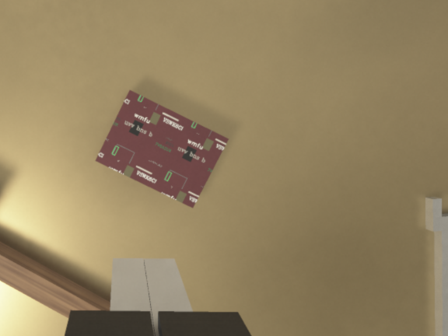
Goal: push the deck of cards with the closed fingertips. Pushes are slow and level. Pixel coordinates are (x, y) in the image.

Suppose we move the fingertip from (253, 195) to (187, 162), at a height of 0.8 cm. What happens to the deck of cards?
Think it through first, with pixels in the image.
In the image, it goes mostly left.
The center of mass is at (160, 149).
The push's line passes through the center of mass.
Pushing left, through the center of mass, slides it with almost no turn.
Answer: It slides along with almost no turn.
